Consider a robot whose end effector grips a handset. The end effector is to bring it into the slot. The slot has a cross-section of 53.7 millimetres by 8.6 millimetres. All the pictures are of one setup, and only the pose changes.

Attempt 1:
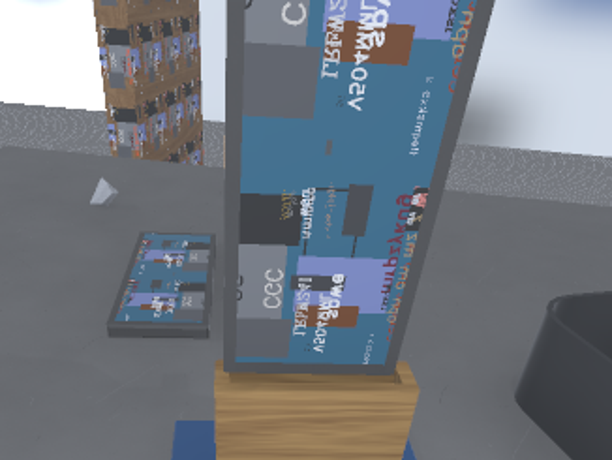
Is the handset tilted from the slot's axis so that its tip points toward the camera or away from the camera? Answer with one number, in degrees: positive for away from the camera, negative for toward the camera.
4

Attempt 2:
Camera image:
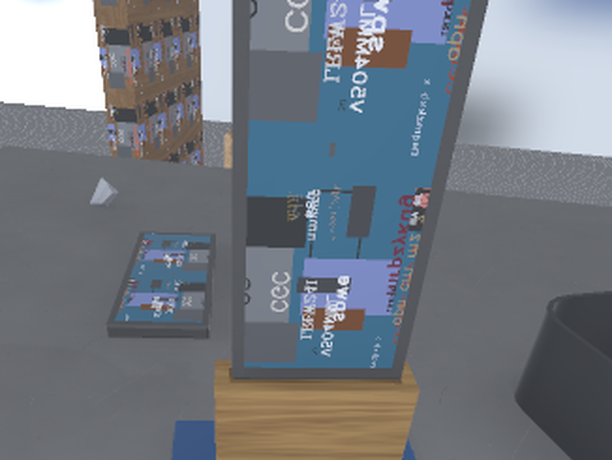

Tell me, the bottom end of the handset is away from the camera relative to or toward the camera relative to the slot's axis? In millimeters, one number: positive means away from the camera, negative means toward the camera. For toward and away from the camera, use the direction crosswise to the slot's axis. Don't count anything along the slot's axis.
0

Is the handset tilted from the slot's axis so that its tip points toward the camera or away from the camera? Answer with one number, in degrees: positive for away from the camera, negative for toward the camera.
0

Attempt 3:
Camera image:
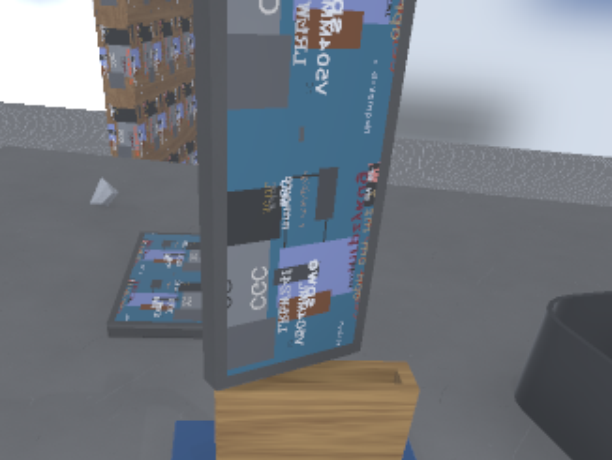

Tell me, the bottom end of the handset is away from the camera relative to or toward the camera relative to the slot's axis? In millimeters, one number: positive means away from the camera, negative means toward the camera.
-1

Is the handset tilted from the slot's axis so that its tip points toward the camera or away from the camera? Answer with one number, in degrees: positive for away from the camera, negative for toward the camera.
-2

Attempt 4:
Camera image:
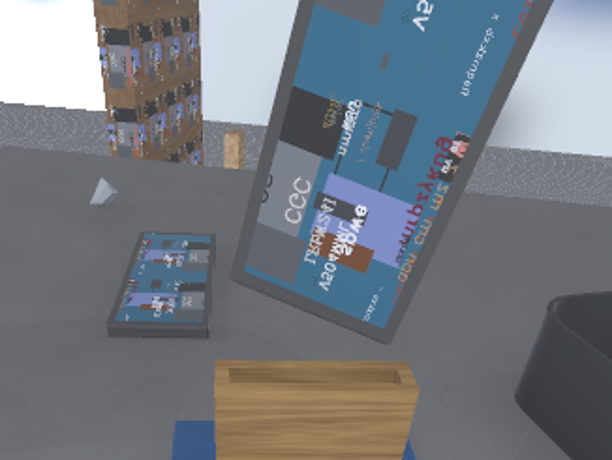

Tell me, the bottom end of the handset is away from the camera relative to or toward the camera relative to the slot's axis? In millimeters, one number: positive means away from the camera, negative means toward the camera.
9

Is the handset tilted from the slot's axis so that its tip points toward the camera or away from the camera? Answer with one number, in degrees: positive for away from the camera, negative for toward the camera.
-2
